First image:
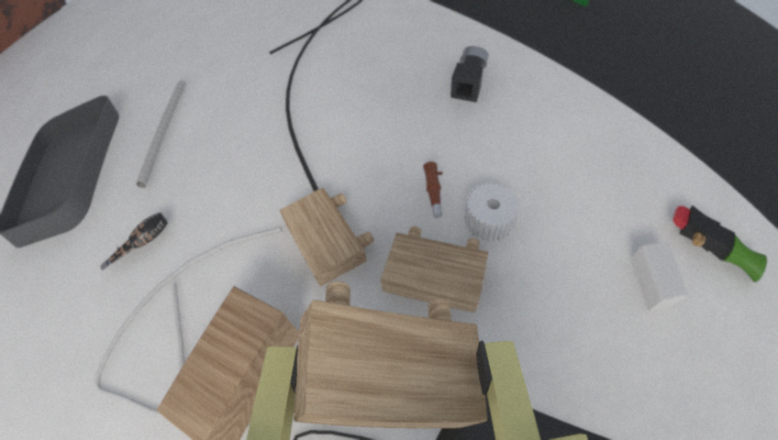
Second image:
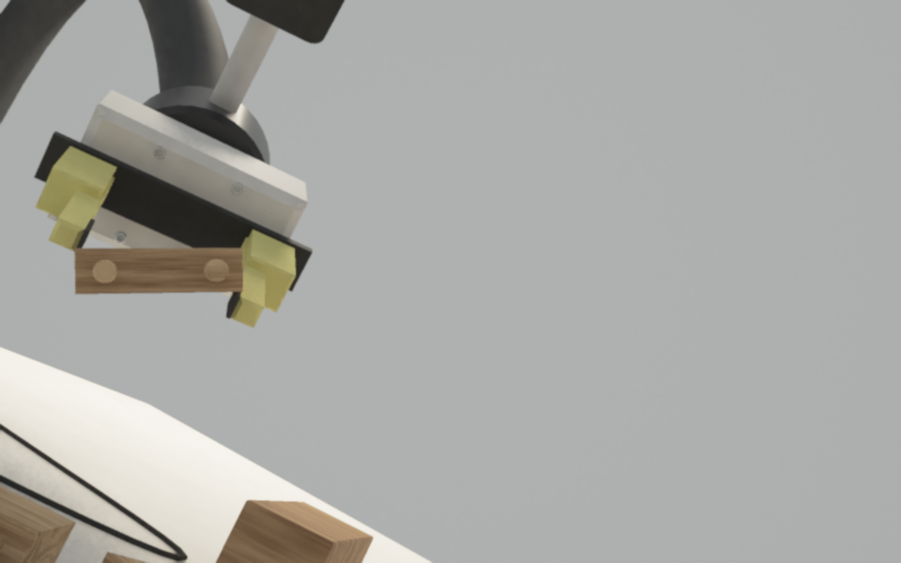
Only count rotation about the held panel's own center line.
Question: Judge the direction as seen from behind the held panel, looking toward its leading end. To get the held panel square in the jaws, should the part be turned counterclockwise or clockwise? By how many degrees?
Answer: 24.7 deg counterclockwise
